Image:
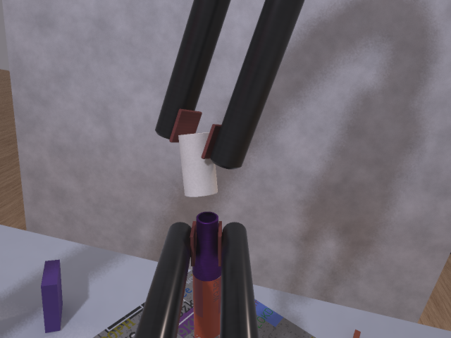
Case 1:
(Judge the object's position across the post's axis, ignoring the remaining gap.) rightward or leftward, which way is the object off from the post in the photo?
leftward
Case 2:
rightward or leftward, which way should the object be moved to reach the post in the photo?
rightward
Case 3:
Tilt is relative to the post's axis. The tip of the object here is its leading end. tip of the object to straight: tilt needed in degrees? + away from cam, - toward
+18.3°
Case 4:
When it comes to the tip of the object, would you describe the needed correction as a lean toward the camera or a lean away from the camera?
Away
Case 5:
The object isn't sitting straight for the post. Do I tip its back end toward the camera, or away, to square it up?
Toward
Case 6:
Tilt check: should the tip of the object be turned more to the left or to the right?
left
